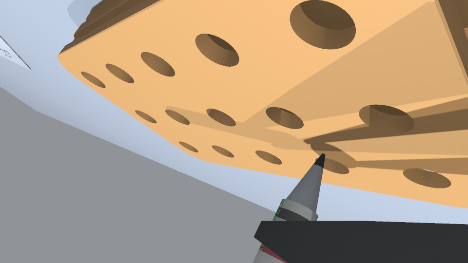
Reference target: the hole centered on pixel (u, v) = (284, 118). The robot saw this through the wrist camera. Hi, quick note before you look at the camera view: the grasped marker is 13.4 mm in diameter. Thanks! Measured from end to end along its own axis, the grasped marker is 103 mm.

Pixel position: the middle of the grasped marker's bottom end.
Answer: x=323, y=154
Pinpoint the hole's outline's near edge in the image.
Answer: x=286, y=109
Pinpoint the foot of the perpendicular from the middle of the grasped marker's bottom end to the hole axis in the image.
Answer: x=282, y=123
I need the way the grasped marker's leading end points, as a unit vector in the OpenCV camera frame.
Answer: [0.46, -0.84, 0.30]
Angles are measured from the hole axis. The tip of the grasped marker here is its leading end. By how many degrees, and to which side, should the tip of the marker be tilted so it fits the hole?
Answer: 3° to the left
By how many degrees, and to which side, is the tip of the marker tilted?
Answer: 3° to the right
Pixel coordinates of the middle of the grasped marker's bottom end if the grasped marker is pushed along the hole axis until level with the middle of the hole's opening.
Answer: x=325, y=149
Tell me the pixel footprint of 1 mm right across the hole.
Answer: 2.9
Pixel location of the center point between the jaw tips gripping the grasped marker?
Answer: x=275, y=240
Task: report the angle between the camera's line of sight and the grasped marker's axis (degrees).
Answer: 70
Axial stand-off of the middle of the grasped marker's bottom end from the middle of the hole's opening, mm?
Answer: 2.0 mm
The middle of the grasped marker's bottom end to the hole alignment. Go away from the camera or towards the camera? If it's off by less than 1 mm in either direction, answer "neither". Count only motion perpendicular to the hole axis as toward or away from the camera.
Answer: Towards
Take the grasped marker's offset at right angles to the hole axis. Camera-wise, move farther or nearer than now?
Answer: Nearer
